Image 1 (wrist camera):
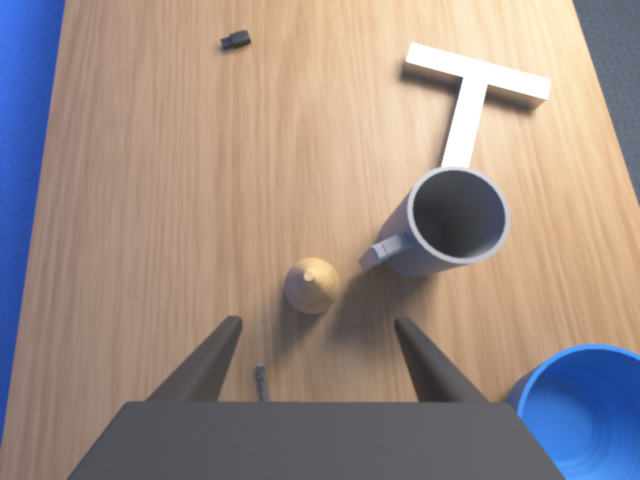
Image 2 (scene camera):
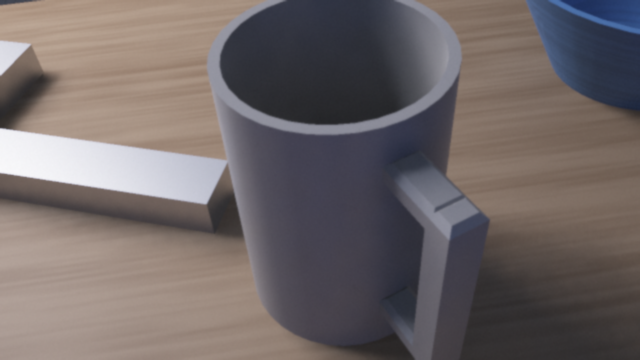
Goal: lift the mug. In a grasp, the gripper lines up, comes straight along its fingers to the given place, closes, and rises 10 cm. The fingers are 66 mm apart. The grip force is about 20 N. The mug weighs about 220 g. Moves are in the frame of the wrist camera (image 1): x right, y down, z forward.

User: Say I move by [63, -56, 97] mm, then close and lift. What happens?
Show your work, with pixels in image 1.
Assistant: Open fingertips: [358, 214] and [444, 215]
Their height above the table: 79 mm
Way in: clear.
The fingers overlap it by 28 mm from their tips.
Width at the pads: 7 mm
Once gripped, the pads press on it about 5° from head-on.
Weight: about 220 g
Center of mass: [422, 235]
The pads can hold that.
Answer: It's held firmly, and lifts cleanly.
